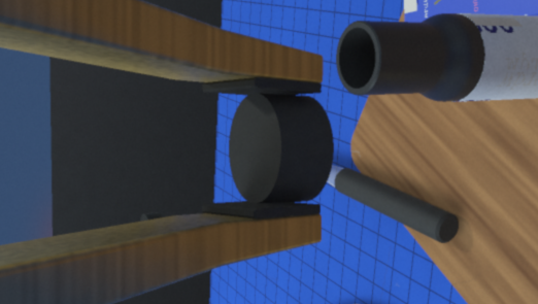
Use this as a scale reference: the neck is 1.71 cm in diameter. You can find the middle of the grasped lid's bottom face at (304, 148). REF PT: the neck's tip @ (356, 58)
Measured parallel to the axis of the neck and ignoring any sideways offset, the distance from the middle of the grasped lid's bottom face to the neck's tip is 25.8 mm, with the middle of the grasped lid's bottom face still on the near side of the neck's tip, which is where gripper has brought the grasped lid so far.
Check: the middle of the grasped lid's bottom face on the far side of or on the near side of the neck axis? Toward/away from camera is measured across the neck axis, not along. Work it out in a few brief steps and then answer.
Leading end at (304, 148), neck at (356, 58)
Gap along the axis ≈ 25.8 mm
Pushed straight on, it lands at (406, 140)
Its miss has a component of 48.0 px to the near side
Scale that way ≈ 2.87 px/mm
Offset = 48.0 / 2.87 = 16.7 mm
Final answer: Near side

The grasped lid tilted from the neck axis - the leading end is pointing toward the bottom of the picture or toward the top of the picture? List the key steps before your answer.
Leading end at (304, 148)
10 mm back along its center line: (259, 148)
If it were straight, that would be at (259, 152)
The difference has a component of 3.7 px toward the top of the picture
At about 5.31 px/mm, that's 3.7 / 5.31 = 0.7 mm
Its tail end leans asin(0.7 / 10) = 4° that way, so its leading end points toward the bottom of the picture
Final answer: Down

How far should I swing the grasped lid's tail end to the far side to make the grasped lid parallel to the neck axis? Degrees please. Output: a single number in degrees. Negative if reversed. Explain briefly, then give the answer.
If it were straight, the grasped lid would be seen about 57° from end-on
It's seen about 58° from end-on
Its tail end leans 58 - 57 = 1° to the far side, so its leading end points to the near side
Final answer: -1
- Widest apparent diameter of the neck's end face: 75 px
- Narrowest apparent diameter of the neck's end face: 45 px
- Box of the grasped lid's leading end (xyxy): [277, 95, 334, 201]
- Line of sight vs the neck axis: 53°
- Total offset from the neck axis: 25.0 mm
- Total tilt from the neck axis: 4°
